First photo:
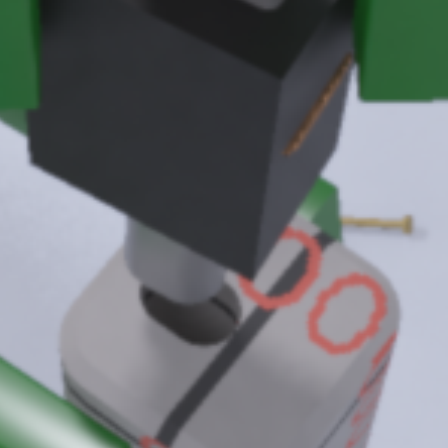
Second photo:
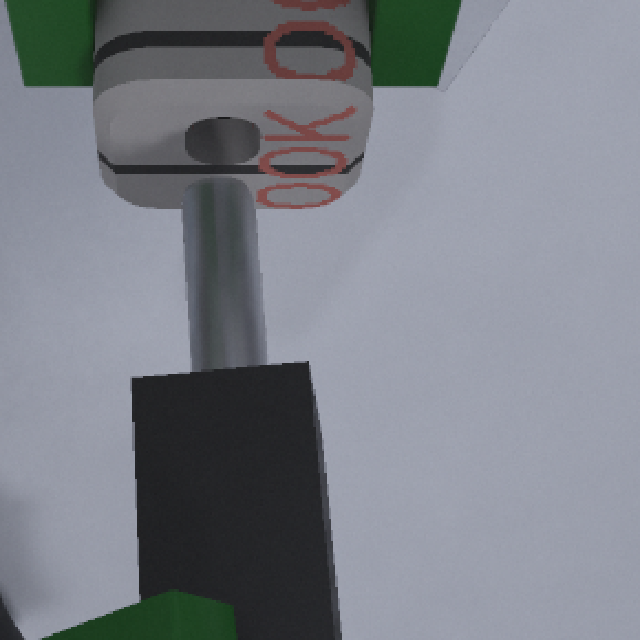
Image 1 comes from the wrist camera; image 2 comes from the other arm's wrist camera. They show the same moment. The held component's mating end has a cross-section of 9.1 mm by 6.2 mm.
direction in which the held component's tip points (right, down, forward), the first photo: [0.00, 0.48, 0.88]
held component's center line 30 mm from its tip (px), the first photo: [188, 85]
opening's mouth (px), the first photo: [190, 301]
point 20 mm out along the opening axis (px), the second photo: [224, 351]
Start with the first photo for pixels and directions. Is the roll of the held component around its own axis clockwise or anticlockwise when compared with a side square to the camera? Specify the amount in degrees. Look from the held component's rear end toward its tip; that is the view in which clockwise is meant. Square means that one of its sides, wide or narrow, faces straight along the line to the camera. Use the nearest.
clockwise, 26 deg
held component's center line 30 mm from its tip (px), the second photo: [241, 537]
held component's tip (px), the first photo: [174, 267]
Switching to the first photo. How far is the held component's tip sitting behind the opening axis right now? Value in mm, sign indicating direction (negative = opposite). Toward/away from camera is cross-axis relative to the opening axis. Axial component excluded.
0
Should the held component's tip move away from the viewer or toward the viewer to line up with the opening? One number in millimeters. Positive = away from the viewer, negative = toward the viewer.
0
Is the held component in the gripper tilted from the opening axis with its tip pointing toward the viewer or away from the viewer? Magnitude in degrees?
toward, 3 deg
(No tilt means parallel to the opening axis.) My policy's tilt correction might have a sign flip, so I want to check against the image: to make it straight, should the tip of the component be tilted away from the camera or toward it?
The tip should be tilted away from the camera.
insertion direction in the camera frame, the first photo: [0.02, 0.43, 0.90]
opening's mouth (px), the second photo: [223, 141]
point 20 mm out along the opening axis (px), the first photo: [194, 204]
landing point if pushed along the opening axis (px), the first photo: [173, 296]
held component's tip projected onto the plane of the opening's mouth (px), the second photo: [217, 134]
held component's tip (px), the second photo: [218, 197]
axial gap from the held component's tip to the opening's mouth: 6 mm
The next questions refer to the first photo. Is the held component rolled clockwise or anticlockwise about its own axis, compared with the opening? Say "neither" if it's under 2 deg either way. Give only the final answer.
anticlockwise
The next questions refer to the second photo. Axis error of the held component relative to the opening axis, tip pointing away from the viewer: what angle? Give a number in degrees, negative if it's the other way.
+1
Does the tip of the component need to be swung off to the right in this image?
Yes.
